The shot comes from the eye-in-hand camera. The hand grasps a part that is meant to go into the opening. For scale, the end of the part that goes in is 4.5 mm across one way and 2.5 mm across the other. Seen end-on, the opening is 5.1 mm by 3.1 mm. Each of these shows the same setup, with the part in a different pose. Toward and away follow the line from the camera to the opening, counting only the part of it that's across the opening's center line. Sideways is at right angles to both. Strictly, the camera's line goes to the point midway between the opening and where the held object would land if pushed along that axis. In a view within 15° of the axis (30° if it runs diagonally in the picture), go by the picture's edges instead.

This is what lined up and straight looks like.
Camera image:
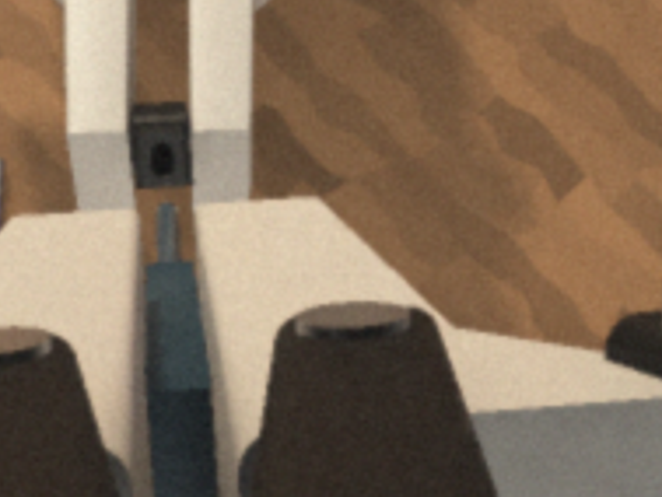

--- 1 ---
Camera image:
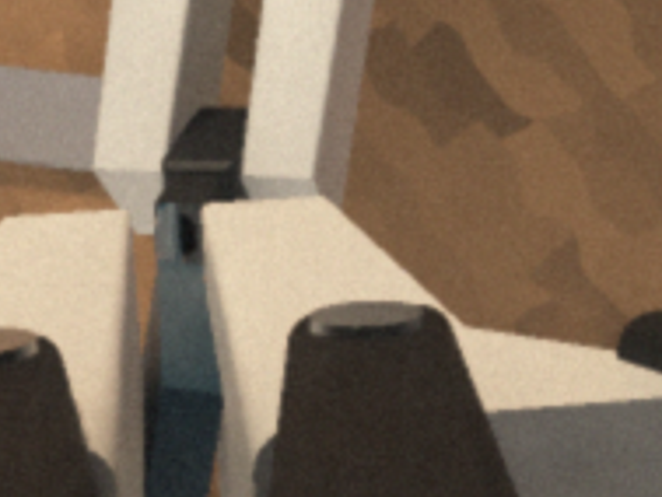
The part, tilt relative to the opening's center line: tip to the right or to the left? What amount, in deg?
left, 6°

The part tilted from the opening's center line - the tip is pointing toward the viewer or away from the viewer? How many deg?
away, 17°
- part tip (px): (166, 221)

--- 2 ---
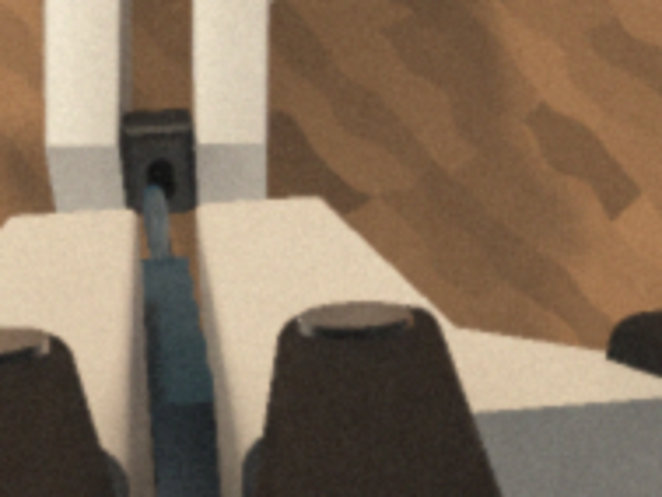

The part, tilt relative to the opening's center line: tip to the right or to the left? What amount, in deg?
left, 1°

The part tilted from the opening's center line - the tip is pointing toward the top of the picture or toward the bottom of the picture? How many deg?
up, 2°
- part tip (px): (154, 204)

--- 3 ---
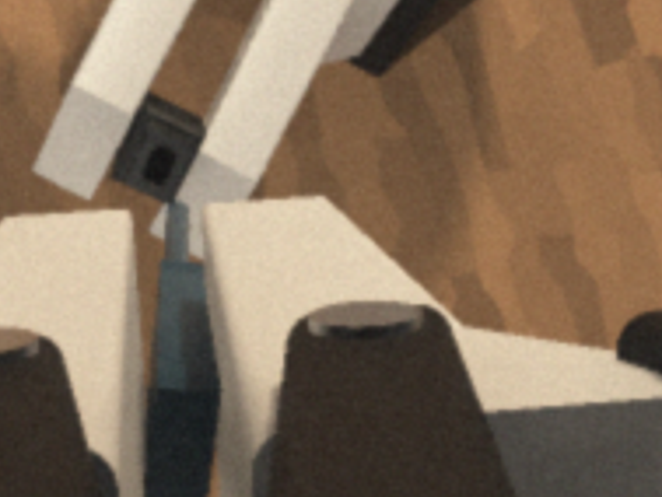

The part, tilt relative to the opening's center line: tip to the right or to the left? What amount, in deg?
right, 1°

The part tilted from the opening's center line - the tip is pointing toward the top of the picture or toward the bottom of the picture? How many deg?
0°
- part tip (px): (176, 220)

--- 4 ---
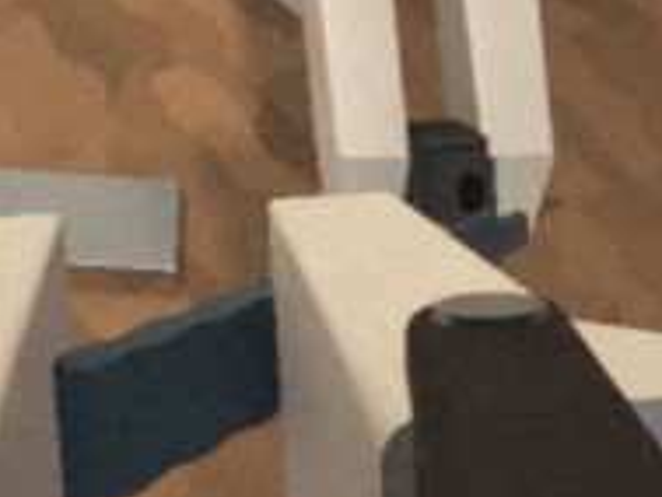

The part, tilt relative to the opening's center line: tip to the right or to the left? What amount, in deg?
right, 31°
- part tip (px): (518, 229)

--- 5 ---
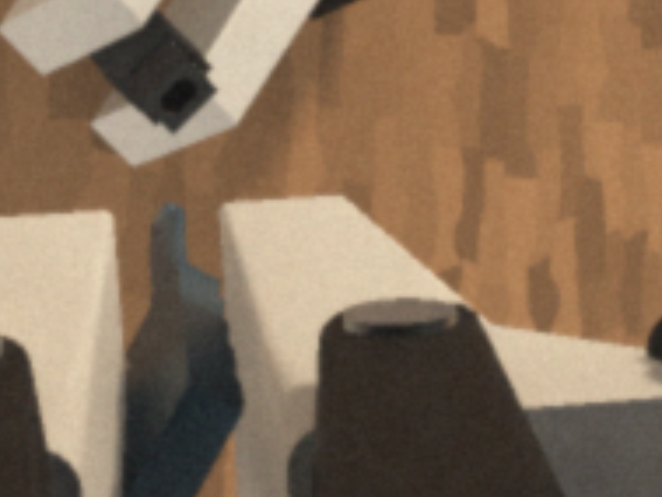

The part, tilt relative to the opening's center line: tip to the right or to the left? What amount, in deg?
right, 11°

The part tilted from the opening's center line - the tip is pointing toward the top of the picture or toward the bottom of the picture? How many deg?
down, 11°
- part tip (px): (166, 221)

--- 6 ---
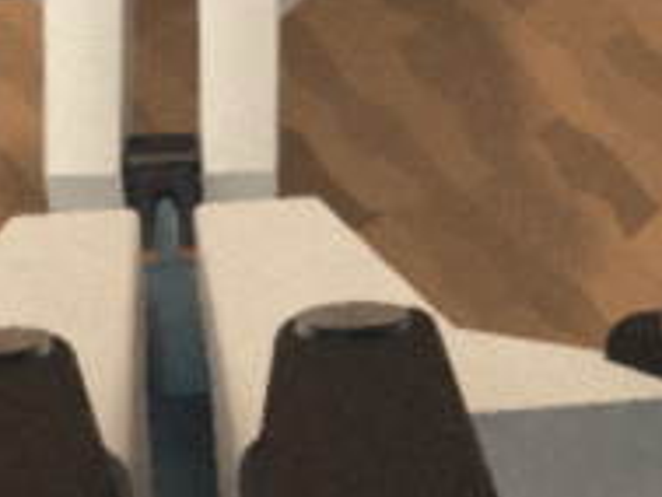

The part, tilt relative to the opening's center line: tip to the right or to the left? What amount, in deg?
0°

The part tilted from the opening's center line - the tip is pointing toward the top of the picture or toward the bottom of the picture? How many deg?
0°
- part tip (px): (166, 216)

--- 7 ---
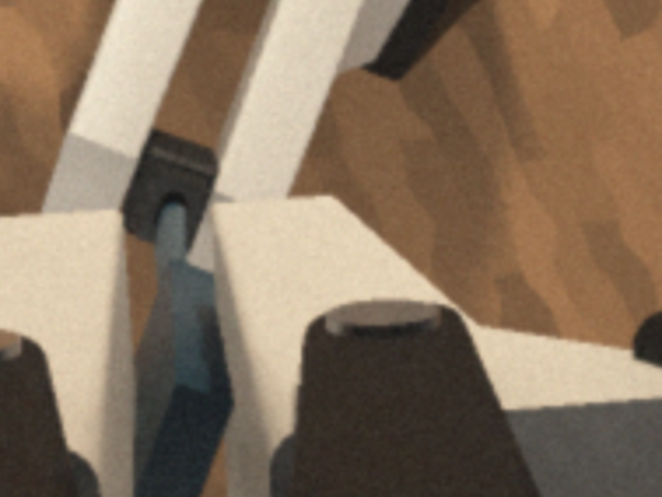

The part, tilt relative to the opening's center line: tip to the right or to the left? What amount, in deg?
0°

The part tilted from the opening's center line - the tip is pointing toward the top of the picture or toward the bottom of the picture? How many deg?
0°
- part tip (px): (169, 222)
